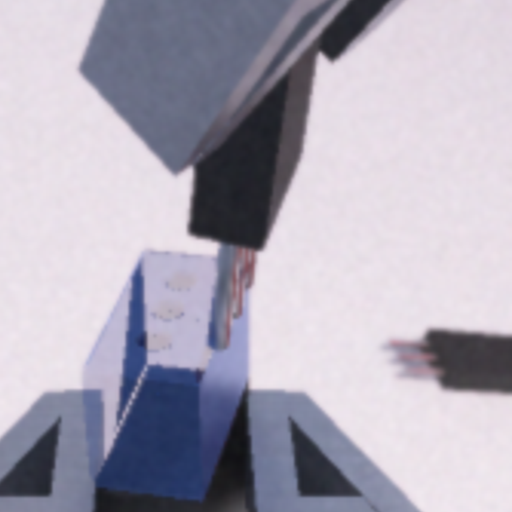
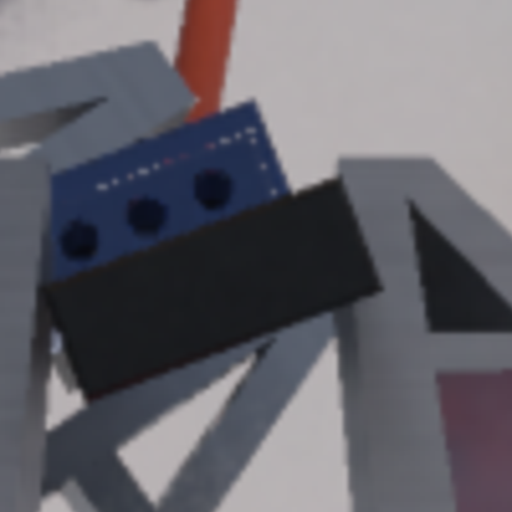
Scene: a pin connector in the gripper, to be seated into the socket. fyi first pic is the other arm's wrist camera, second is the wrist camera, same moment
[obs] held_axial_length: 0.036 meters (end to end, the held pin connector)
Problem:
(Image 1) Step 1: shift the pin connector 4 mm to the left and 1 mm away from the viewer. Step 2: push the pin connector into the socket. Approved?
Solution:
Not yet. Tilt the pin connector's rear end 7° to the left, pivoting on its tip. Then make that move, and push it straight in.

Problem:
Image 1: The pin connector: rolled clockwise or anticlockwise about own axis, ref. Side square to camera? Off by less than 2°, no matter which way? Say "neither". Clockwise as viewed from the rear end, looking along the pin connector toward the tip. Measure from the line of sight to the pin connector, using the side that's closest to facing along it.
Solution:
clockwise

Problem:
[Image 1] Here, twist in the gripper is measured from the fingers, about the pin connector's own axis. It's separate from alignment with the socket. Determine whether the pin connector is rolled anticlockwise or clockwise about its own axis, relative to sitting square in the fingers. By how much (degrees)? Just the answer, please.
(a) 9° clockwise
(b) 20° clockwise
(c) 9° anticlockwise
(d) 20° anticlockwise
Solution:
d
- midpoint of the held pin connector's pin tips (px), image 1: [230, 313]
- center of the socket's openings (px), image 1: [168, 309]
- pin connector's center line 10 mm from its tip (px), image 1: [249, 172]
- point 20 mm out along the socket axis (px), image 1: [154, 3]
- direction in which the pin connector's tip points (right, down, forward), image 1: [-0.09, 0.76, 0.64]
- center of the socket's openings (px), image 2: [146, 215]
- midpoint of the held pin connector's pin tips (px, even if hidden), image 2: [174, 291]
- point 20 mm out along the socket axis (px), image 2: [137, 144]
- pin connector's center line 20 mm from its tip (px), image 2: [192, 290]
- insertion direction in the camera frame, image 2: [0.00, 0.14, 0.99]
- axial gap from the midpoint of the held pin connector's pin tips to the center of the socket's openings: 0 mm
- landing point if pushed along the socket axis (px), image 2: [174, 292]
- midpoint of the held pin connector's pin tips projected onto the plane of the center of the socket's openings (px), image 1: [230, 316]

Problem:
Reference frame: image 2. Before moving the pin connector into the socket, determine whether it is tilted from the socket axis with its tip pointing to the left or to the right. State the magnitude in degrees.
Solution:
3° left

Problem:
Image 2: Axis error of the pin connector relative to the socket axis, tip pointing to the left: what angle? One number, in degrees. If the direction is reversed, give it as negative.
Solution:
3
